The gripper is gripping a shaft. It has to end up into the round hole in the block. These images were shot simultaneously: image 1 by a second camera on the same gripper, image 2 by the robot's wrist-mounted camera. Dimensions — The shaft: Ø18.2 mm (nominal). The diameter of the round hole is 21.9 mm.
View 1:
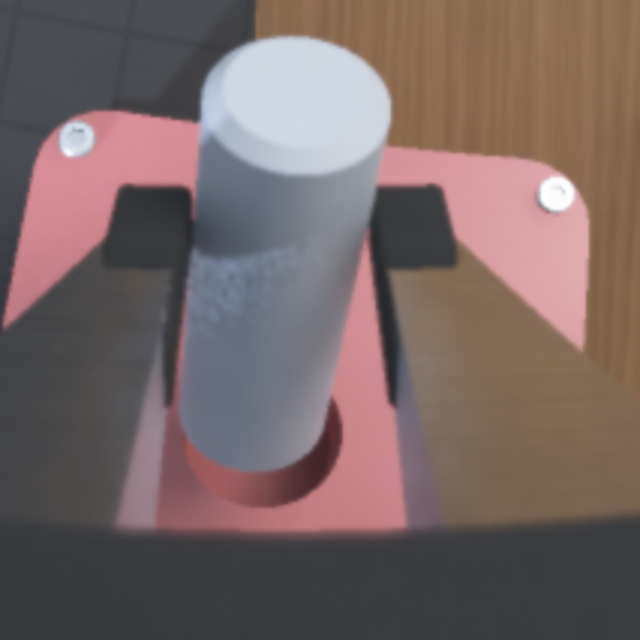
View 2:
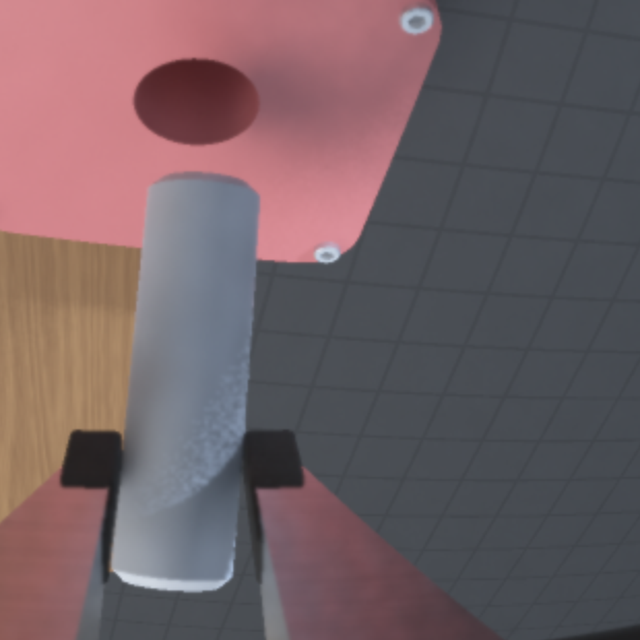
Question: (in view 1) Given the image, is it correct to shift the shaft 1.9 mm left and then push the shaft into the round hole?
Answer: No. That move goes the wrong way. Swing the shaft's rear end 3° left and 24° toward the bottom of the picture, pivoting on its leading end. Move the shaft 1.9 mm right. Then push it straight in.

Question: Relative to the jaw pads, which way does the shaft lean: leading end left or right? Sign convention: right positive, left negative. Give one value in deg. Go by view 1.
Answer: -5
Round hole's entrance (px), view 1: [262, 432]
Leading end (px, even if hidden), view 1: [251, 417]
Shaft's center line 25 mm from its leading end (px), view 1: [266, 313]
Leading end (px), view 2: [204, 183]
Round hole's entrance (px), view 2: [196, 103]
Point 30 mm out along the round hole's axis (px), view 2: [190, 245]
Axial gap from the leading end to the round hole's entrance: 17.3 mm
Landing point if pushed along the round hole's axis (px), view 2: [207, 106]
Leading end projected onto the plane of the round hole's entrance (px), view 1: [248, 428]
